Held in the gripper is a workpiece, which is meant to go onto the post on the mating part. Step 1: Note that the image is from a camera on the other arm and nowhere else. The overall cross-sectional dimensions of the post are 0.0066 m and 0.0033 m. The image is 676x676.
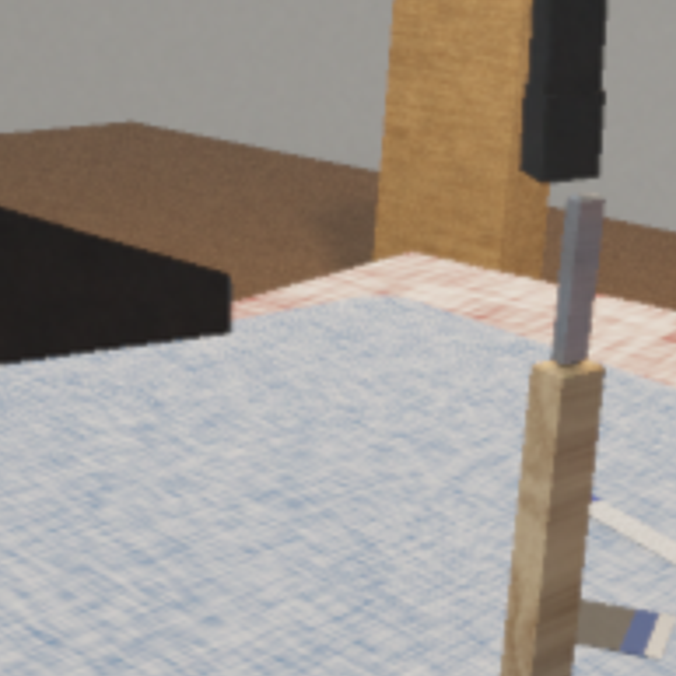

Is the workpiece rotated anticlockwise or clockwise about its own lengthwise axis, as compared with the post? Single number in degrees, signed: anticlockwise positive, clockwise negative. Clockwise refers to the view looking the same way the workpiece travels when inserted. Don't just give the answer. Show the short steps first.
Across its lower end, its midline runs from (529, 177) to (589, 170)
Matched to the post, that would run from (534, 180) to (583, 167)
So it's rolled about 16° clockwise
Answer: -16
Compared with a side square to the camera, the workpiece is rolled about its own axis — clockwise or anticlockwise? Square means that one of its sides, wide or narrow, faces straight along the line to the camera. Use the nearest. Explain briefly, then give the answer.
Across its lower end, its midline runs from (529, 177) to (589, 170)
Square to the camera, that would run from (525, 171) to (593, 176)
So it's rolled about 29° anticlockwise
Answer: anticlockwise
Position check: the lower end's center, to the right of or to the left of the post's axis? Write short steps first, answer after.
Lower end at (559, 174), post at (586, 193)
Gap along the axis ≈ 1.3 mm
Pushed straight on, it lands at (558, 180)
Its miss has a component of 29.2 px to the left
Scale that way ≈ 5.48 px/mm
Offset = 29.2 / 5.48 = 5.3 mm
Answer: left
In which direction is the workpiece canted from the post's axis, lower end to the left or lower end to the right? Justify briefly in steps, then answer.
Lower end at (559, 174)
30 mm back along its center line: (569, 16)
If it were straight, that would be at (575, 13)
The difference has a component of 6.0 px to the left
At about 5.56 px/mm, that's 6.0 / 5.56 = 1.1 mm
Its rear end leans asin(1.1 / 30) = 2° that way, so its lower end points to the right
Answer: right
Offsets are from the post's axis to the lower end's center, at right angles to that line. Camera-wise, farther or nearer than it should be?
Farther
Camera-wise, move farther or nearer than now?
Nearer
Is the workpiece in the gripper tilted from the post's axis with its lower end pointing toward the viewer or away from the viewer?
away
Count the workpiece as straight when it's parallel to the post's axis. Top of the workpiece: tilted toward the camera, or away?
Toward
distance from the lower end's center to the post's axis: 11.6 mm
